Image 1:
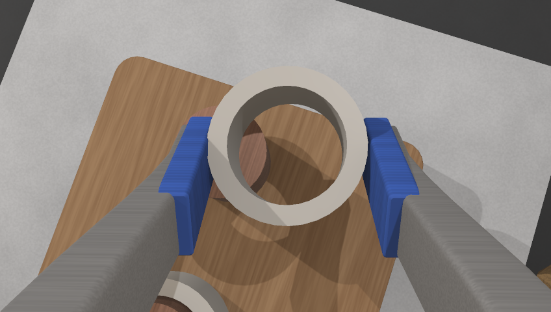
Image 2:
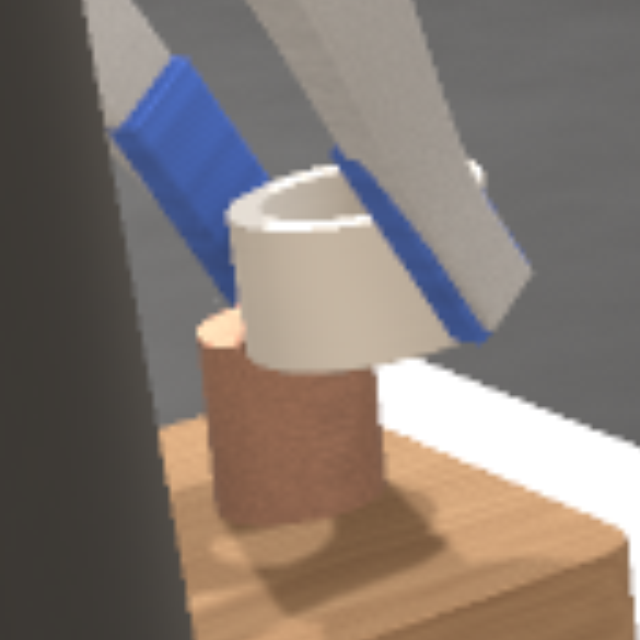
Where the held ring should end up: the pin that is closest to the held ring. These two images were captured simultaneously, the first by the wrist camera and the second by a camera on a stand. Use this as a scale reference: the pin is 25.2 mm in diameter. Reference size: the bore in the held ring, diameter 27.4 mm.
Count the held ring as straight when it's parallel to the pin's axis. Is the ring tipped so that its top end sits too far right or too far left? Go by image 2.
left
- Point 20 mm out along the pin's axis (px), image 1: [208, 140]
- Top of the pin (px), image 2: [283, 320]
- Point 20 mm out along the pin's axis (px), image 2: [270, 188]
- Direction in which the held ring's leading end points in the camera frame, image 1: [0.07, 0.11, 0.99]
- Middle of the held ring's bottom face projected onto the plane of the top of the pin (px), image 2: [374, 336]
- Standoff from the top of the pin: 1 mm
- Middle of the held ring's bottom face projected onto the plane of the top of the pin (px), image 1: [290, 155]
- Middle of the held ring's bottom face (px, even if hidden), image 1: [290, 154]
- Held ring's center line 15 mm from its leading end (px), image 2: [360, 229]
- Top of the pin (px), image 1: [219, 151]
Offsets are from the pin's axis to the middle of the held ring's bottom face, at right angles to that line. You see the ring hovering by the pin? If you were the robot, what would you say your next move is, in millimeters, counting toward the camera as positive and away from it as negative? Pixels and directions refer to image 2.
-14 mm
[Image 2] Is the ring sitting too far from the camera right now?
No
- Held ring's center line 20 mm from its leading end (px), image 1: [286, 145]
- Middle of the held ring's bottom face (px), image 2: [374, 330]
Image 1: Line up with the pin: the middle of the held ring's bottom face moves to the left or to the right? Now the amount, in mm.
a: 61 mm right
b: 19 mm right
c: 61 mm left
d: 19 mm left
d
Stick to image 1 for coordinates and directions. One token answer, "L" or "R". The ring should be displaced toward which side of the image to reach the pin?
L
